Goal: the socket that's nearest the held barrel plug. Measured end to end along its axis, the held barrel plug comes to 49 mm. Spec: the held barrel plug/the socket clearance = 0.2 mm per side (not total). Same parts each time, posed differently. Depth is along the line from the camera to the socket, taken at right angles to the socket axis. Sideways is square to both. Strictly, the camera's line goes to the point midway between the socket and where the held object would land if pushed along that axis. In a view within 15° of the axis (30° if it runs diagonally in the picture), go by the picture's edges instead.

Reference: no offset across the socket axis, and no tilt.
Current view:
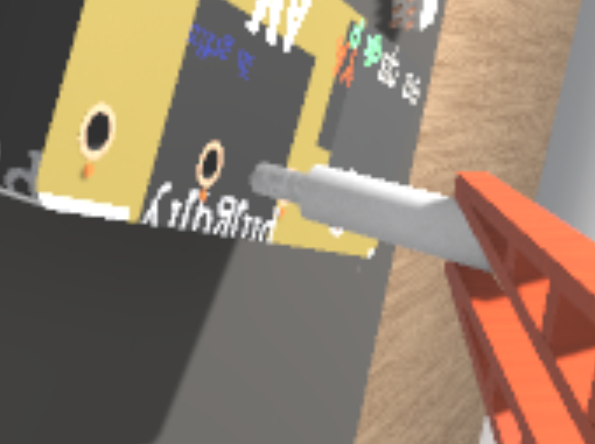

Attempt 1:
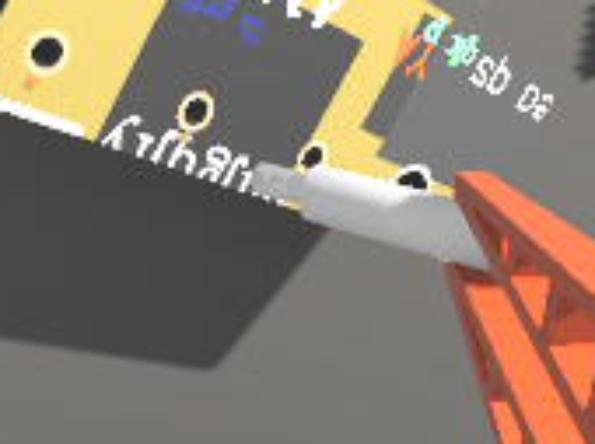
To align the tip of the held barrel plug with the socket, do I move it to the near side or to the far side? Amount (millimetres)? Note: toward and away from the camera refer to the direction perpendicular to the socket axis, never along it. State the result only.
far side, 3 mm
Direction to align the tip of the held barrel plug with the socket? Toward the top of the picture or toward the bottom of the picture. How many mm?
up, 3 mm
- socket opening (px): x=195, y=111
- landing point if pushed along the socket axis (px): x=178, y=117
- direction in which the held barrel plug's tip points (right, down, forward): [-0.83, -0.22, 0.51]

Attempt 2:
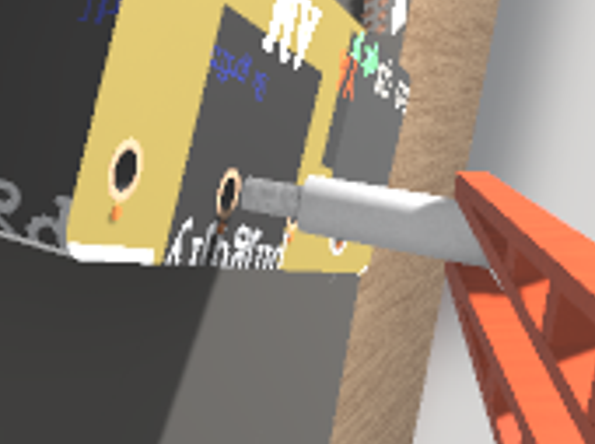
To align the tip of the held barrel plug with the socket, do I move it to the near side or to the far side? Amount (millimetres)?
near side, 2 mm
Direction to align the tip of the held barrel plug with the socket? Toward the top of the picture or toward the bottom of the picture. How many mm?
down, 1 mm
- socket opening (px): x=228, y=194
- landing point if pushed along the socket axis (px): x=232, y=190
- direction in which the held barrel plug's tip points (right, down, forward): [-0.93, -0.15, 0.34]

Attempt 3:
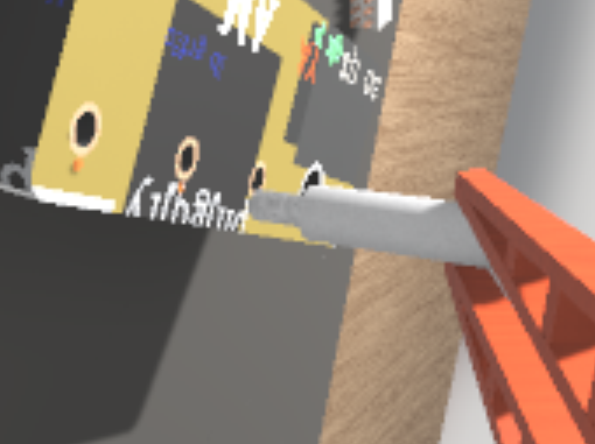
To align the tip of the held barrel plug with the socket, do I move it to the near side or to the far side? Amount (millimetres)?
far side, 7 mm
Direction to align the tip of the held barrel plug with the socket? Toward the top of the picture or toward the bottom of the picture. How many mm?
up, 5 mm
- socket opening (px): x=186, y=158
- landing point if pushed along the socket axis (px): x=163, y=181
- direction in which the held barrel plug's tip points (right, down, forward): [-0.84, -0.09, 0.53]

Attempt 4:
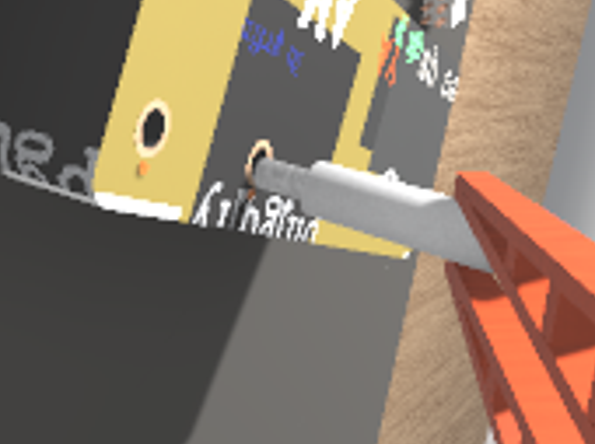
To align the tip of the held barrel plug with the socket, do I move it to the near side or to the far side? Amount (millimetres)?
0 mm
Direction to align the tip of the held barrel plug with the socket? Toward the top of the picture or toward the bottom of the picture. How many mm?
up, 1 mm
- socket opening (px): x=258, y=163
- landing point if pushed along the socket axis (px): x=257, y=171
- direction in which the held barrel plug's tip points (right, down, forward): [-0.81, -0.24, 0.53]

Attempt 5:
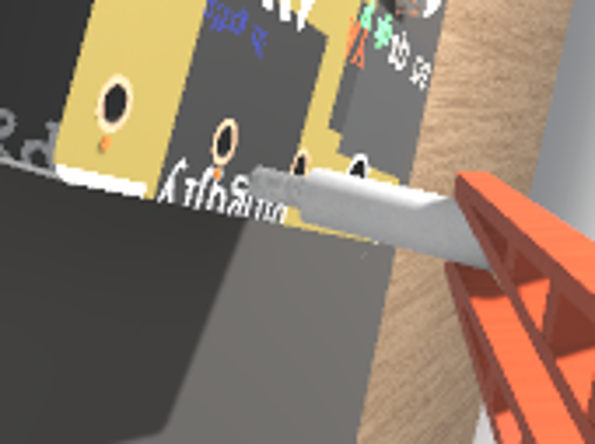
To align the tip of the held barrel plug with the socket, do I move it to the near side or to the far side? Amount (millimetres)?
0 mm
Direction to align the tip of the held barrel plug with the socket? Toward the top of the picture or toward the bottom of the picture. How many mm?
up, 5 mm
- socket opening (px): x=224, y=142
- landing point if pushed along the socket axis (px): x=216, y=171
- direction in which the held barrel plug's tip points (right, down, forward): [-0.86, -0.20, 0.48]

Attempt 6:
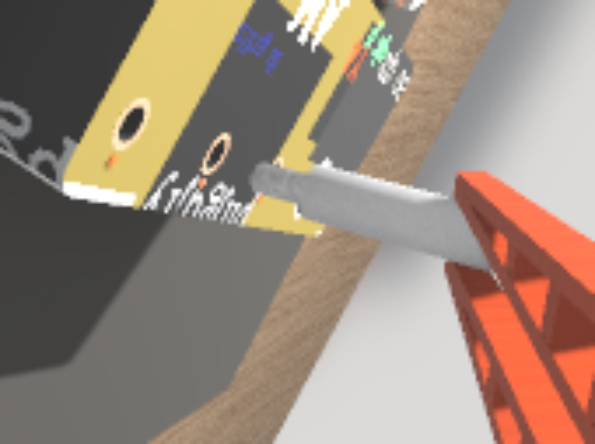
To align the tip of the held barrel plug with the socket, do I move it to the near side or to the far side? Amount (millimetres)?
near side, 1 mm
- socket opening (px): x=216, y=154
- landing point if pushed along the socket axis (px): x=218, y=154
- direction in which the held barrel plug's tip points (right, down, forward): [-0.83, -0.22, 0.51]

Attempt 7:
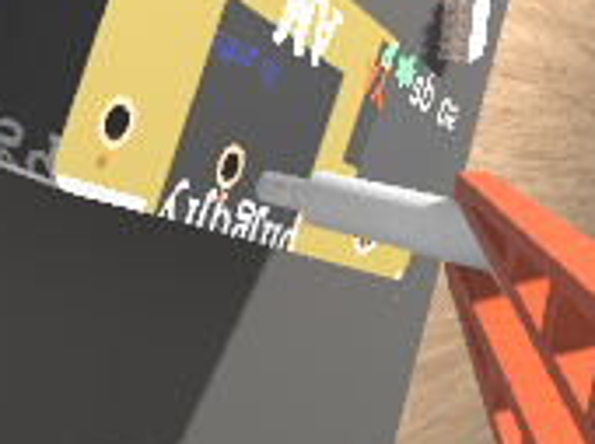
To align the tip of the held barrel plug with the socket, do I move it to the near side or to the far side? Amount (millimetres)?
far side, 4 mm
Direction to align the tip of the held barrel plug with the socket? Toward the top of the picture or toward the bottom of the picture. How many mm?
up, 1 mm
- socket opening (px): x=230, y=166
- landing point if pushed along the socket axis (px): x=218, y=171
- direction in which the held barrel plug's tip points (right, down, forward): [-0.79, -0.18, 0.59]
